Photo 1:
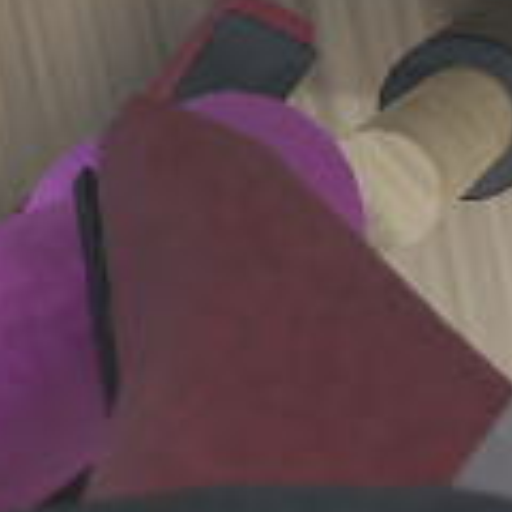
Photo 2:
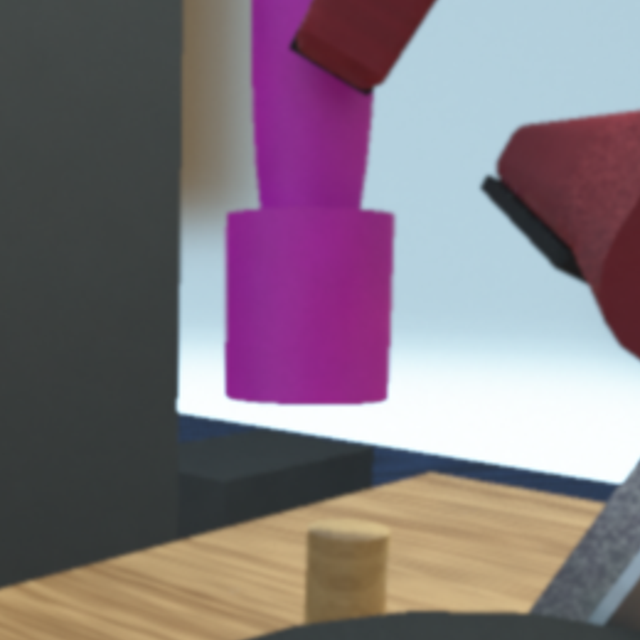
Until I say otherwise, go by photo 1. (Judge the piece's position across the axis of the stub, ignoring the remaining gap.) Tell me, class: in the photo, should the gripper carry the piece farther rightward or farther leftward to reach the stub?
It should carry it farther rightward.

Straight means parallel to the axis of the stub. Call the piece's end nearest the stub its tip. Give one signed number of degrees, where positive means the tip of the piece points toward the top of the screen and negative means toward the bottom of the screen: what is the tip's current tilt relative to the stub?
-3

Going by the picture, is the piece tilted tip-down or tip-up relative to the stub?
tip-down

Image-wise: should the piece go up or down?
Down

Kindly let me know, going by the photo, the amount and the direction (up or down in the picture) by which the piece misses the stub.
Up, 0.6 mm

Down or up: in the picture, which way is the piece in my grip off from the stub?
up
